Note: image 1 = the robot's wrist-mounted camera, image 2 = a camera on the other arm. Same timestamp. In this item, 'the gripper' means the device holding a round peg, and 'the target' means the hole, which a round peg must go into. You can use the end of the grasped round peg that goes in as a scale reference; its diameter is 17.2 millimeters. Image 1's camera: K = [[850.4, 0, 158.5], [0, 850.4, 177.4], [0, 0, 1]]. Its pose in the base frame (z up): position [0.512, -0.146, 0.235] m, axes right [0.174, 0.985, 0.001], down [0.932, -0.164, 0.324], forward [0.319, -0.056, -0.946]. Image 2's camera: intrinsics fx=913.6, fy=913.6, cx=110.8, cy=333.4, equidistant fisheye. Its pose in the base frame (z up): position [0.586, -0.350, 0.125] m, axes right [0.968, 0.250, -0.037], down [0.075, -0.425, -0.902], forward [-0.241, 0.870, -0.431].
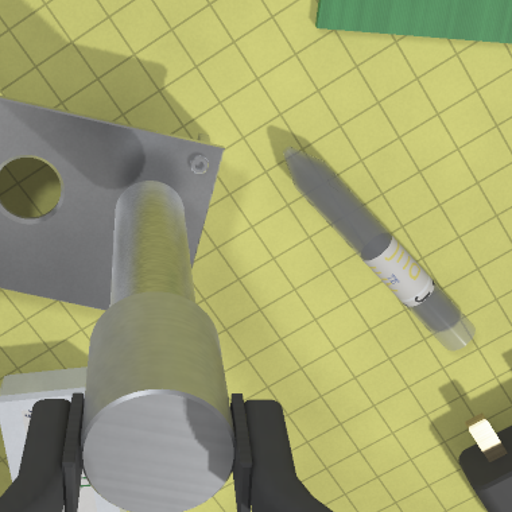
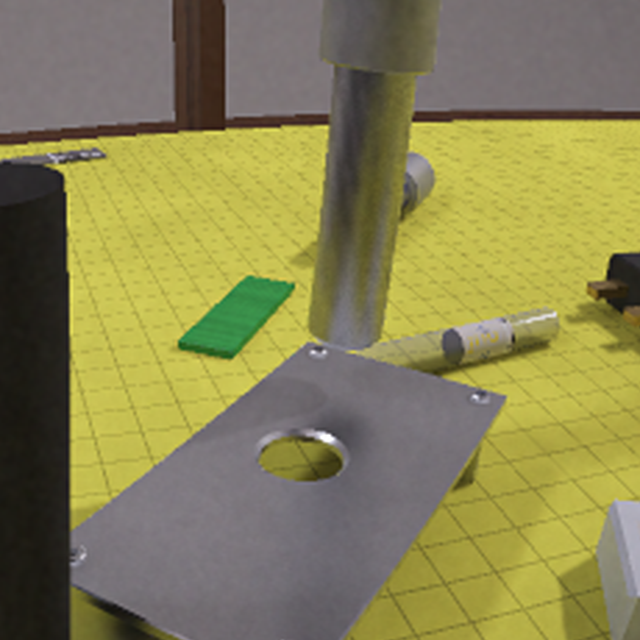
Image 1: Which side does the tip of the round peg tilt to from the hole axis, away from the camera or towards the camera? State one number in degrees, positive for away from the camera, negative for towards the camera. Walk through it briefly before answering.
Tip at (149, 209)
50 mm back along its center line: (153, 313)
If it were straight, that would be at (147, 300)
The difference has a component of 11.2 px away from the camera
At about 4.58 px/mm, that's 11.2 / 4.58 = 2.4 mm
Its back end leans asin(2.4 / 50) = 3° that way, so its tip points towards the camera
Answer: -3
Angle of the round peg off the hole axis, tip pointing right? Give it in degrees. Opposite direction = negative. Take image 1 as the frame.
-2
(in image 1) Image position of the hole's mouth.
(27, 189)
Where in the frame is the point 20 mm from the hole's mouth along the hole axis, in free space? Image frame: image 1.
(15, 217)
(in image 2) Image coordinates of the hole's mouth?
(301, 454)
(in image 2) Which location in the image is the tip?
(343, 338)
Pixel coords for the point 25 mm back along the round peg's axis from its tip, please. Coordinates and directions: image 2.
(357, 233)
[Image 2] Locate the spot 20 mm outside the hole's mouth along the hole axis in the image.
(308, 366)
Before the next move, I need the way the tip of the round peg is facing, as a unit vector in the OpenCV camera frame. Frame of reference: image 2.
[-0.02, 0.90, 0.43]
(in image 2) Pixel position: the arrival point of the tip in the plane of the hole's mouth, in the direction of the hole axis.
(339, 382)
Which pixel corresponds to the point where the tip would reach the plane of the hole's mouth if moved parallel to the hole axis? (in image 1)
(149, 193)
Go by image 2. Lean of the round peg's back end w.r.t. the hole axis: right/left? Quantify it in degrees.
3° right
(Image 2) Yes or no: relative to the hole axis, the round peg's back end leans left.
No
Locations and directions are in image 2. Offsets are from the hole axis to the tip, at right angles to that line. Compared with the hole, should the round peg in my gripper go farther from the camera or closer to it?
It should go closer to the camera.
